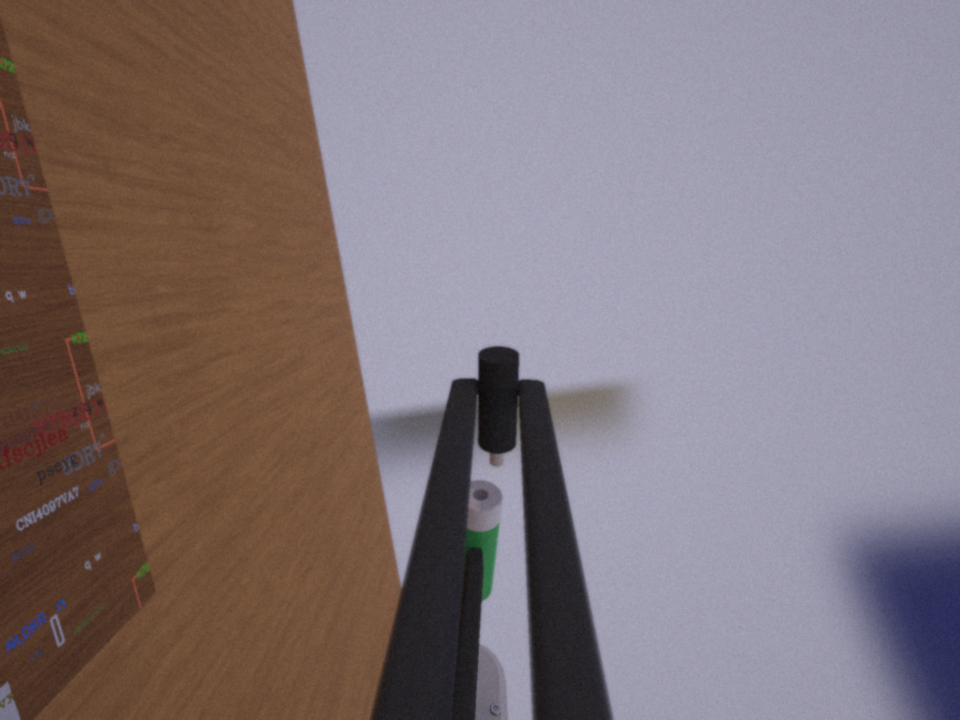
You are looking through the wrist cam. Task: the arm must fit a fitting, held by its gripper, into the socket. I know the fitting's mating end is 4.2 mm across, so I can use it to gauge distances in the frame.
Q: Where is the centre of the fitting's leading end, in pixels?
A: x=496, y=462

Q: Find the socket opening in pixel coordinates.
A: x=480, y=494

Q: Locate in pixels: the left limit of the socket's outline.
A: x=472, y=493

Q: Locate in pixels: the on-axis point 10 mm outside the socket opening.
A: x=483, y=466

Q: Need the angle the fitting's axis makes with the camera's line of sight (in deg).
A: 54°

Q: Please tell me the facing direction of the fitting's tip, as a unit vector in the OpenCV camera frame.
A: [0.00, 0.90, 0.43]

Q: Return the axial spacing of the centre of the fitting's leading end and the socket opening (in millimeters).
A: 6.2 mm

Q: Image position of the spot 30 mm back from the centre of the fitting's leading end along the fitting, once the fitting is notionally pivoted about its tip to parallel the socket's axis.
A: x=506, y=371

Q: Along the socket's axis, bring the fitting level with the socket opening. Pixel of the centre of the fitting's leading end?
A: x=494, y=479

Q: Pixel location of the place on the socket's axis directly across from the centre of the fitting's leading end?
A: x=482, y=477

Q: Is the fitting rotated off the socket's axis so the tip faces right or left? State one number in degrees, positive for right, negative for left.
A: 4

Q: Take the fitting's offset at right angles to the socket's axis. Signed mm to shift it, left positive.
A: 3.6 mm

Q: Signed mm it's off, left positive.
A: -3.6 mm

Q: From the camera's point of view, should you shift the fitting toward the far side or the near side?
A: The near side

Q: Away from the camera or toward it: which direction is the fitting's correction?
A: Toward the camera.

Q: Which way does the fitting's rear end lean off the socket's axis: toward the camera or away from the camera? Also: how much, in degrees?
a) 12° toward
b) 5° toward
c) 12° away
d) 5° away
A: d

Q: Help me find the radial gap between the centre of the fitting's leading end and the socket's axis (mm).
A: 7.7 mm
